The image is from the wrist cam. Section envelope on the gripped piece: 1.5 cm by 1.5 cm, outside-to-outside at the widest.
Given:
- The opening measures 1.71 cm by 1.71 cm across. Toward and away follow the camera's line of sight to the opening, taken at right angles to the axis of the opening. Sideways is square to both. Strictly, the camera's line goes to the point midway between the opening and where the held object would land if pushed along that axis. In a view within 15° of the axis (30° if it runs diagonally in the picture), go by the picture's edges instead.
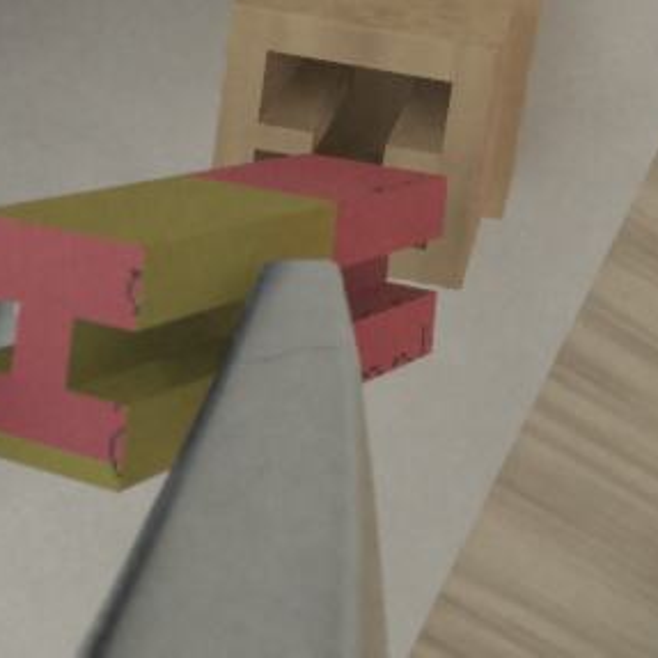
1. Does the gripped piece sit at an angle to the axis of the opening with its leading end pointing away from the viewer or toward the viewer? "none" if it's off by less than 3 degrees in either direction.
Away
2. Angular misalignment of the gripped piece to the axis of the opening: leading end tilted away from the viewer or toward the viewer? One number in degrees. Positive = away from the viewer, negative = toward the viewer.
+6.8
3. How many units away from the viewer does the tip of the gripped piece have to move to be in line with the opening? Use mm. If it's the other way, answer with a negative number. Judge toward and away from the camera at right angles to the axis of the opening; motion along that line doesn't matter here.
-4.1
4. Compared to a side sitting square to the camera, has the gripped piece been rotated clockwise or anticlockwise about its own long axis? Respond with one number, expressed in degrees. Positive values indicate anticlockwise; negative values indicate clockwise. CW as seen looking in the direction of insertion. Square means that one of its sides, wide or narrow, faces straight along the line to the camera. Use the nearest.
-22.5
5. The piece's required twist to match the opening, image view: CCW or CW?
CW
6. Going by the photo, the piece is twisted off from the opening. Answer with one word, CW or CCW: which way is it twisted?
CCW
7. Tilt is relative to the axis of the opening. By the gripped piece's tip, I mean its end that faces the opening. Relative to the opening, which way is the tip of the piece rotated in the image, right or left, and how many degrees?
Right, 27.6 degrees
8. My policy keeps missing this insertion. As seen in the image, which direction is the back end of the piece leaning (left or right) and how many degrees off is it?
Left, 27.6 degrees
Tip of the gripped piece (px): [367, 250]
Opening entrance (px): [347, 151]
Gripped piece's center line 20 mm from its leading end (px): [214, 295]
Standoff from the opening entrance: 7.1 mm
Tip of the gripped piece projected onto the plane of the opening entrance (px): [383, 211]
